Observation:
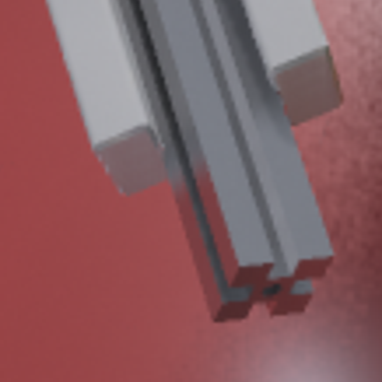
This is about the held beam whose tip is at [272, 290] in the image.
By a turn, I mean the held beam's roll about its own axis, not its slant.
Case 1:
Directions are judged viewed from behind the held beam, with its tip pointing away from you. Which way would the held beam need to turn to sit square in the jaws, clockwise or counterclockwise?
Clockwise

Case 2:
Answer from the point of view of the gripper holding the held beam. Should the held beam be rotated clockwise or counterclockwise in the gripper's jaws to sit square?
Clockwise
